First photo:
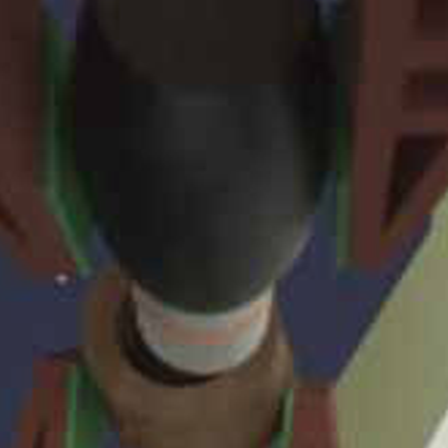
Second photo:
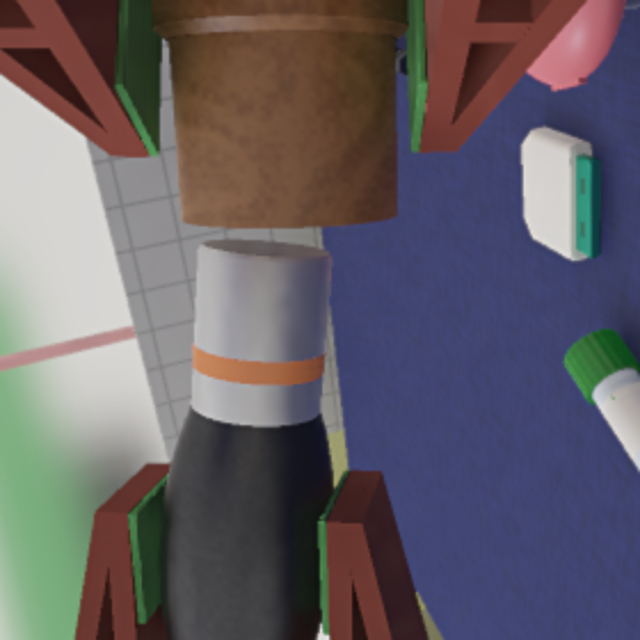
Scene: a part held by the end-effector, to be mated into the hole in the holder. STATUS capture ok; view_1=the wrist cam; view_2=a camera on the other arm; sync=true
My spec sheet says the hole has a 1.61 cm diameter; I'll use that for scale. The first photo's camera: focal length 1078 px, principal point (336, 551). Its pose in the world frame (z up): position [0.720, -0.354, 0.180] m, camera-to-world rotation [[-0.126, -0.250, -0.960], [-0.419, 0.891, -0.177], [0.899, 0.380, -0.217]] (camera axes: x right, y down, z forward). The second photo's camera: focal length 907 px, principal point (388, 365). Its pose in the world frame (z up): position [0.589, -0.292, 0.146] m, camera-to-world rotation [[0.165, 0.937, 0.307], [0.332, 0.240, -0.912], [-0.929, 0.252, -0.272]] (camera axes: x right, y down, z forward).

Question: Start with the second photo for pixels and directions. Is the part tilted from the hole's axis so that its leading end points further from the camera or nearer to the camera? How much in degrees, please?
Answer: 0.6° further

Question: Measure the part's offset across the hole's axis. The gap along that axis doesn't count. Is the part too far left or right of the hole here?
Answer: left

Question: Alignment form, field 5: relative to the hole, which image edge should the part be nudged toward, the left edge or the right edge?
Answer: Right edge
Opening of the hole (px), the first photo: (180, 325)
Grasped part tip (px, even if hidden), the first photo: (202, 312)
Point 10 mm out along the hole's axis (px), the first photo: (169, 290)
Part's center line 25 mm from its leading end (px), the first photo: (203, 217)
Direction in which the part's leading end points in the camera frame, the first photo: [-0.12, 0.15, 0.98]
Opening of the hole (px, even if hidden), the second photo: (290, 216)
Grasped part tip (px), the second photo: (266, 248)
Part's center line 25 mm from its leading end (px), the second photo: (253, 451)
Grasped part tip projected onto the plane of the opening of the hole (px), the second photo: (264, 216)
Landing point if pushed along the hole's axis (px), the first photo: (205, 324)

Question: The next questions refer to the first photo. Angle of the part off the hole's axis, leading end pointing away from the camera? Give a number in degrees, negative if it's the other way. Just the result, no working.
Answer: 3.5

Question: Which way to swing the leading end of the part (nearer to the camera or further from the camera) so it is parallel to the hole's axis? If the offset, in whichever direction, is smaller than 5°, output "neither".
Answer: neither
